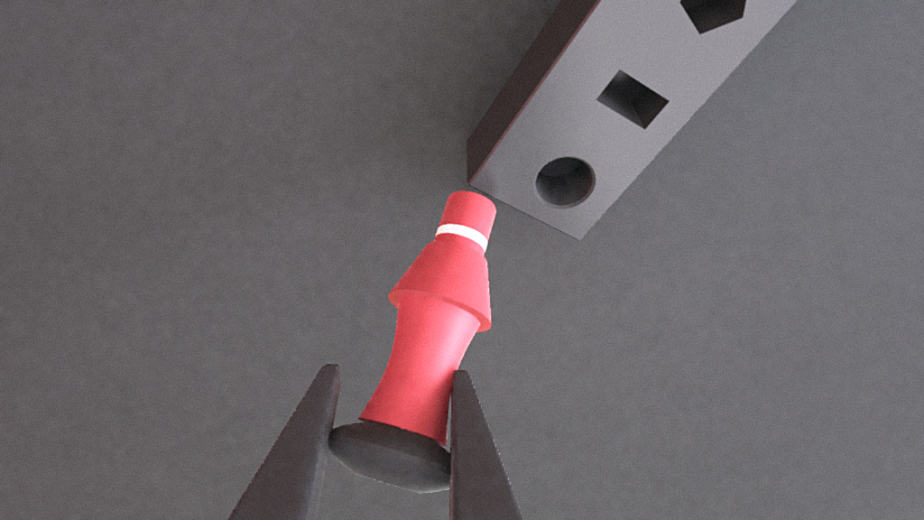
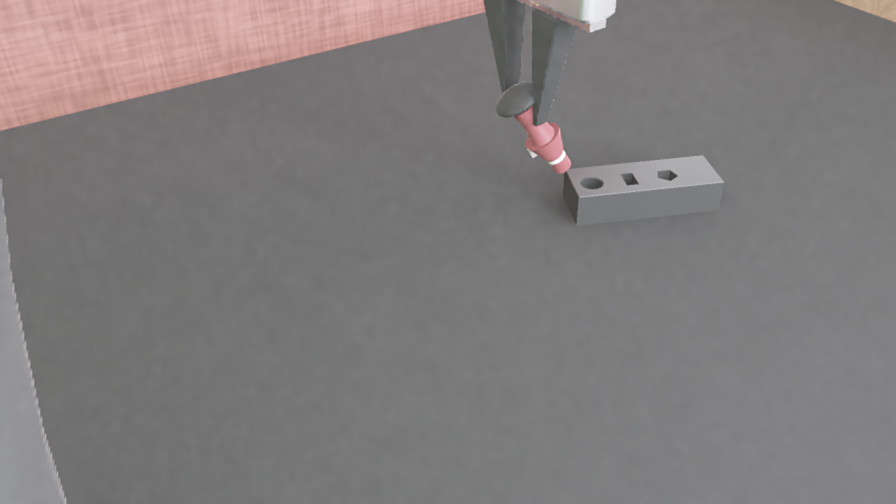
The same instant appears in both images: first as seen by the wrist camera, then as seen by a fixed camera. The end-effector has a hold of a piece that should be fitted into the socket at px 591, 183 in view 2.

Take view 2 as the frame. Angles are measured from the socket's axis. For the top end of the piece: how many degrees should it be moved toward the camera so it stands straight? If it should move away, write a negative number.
-10.5°

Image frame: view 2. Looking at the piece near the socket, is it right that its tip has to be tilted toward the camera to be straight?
Yes

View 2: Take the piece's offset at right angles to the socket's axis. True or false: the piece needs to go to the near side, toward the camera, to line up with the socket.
True

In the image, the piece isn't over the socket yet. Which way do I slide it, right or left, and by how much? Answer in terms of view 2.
Right, 21.0 mm

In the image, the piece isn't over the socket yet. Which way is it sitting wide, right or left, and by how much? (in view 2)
Left, 21.0 mm

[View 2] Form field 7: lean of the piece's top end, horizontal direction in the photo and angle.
Left, 29.9°
